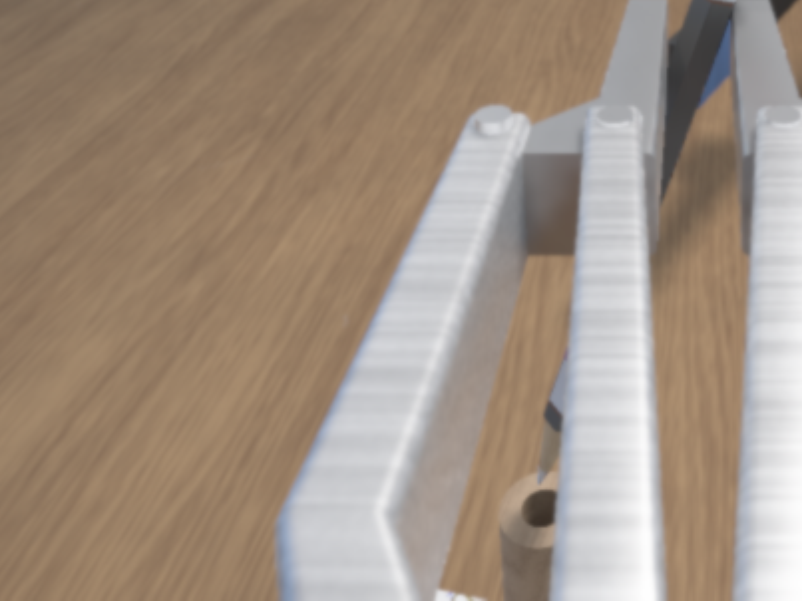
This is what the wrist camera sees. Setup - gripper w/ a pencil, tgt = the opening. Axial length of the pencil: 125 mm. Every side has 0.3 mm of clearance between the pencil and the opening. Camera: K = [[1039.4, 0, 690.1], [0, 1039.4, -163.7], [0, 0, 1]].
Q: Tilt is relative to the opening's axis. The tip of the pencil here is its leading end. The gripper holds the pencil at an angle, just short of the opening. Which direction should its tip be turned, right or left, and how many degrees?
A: Right, 18 degrees
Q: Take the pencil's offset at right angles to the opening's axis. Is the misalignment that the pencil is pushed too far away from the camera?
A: Yes
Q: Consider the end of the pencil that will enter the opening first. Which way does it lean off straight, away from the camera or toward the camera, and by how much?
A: Away from the camera, 3°
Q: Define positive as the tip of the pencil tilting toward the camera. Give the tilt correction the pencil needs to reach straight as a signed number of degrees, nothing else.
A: 3
